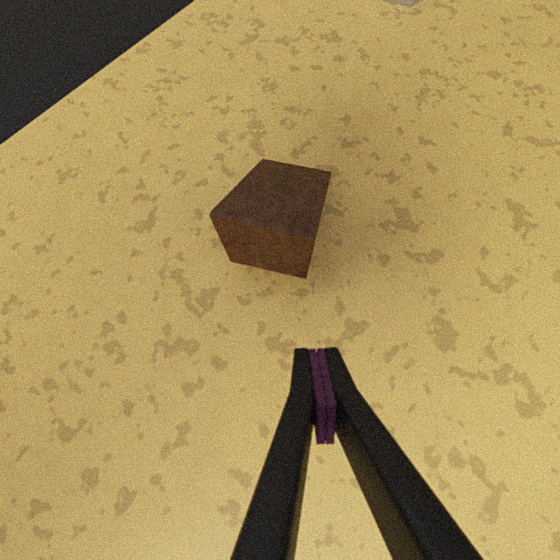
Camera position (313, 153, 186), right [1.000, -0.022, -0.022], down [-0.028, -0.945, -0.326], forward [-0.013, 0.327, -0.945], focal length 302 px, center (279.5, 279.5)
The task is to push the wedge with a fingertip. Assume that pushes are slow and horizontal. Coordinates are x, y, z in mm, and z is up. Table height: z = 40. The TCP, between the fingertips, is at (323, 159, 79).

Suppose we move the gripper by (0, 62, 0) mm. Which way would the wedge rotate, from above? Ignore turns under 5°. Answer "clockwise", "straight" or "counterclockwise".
counterclockwise

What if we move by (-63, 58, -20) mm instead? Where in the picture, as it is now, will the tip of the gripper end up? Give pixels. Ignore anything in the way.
(170, 242)

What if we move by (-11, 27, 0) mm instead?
(282, 289)

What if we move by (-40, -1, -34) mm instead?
(219, 375)

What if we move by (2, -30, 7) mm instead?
(330, 474)

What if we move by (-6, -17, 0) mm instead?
(299, 418)

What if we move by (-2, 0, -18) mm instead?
(307, 367)

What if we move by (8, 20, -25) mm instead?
(325, 320)
